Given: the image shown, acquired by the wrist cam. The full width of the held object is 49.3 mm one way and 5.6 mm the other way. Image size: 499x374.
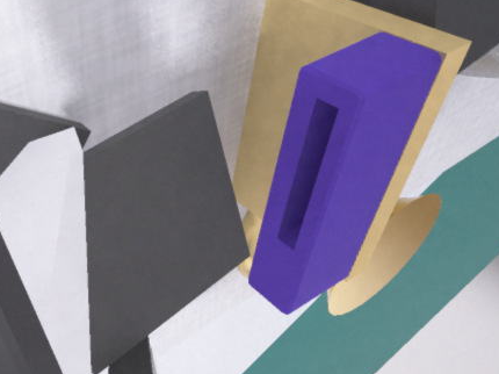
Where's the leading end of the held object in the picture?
(222, 176)
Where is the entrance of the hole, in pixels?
(304, 181)
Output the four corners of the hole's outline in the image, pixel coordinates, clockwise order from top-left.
(316, 97), (339, 108), (293, 250), (277, 237)
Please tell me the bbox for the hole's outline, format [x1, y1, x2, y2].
[277, 97, 339, 250]
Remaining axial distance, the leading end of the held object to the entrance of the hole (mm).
21 mm
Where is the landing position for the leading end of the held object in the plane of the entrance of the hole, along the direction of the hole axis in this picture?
(277, 149)
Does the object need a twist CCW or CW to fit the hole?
It needs a 26° twist CW.
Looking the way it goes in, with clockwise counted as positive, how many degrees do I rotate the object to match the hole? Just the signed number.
+26
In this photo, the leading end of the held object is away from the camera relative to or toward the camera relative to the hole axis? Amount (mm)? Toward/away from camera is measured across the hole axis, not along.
2 mm away
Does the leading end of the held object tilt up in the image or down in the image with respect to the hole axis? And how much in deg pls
6° up
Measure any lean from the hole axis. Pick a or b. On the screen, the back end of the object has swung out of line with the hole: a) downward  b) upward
a
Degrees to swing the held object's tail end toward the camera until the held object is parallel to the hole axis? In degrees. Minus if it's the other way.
-4
